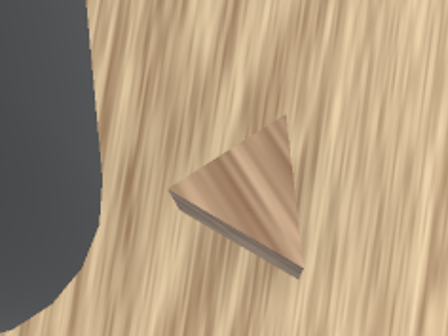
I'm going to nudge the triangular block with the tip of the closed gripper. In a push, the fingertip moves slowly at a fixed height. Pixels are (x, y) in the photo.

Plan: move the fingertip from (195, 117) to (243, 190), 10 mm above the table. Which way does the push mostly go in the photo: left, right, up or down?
down

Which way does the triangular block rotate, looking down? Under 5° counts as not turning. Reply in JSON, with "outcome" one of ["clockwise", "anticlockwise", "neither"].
{"outcome": "neither"}
